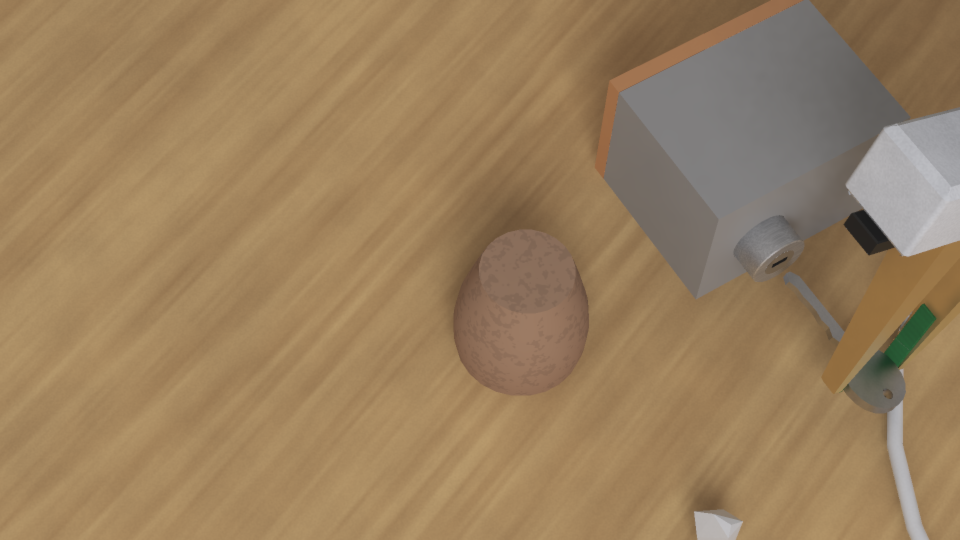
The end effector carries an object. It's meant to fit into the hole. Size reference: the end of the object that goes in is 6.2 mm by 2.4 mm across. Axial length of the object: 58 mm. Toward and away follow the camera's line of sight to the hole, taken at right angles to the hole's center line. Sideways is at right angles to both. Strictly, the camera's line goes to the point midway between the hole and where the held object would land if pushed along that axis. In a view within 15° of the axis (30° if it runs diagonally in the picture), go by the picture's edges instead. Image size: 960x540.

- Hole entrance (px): (779, 262)
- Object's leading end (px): (786, 274)
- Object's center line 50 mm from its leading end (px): (878, 388)
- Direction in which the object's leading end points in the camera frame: [-0.58, -0.77, 0.28]
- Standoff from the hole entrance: 5.2 mm
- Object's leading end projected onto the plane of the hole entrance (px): (777, 263)
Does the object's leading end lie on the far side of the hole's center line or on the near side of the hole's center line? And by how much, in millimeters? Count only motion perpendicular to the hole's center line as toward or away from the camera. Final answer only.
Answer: Near side, 0.4 mm
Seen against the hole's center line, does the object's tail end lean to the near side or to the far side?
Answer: Far side
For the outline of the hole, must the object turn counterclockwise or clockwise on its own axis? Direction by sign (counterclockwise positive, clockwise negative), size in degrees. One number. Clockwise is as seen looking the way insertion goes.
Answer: 20.6
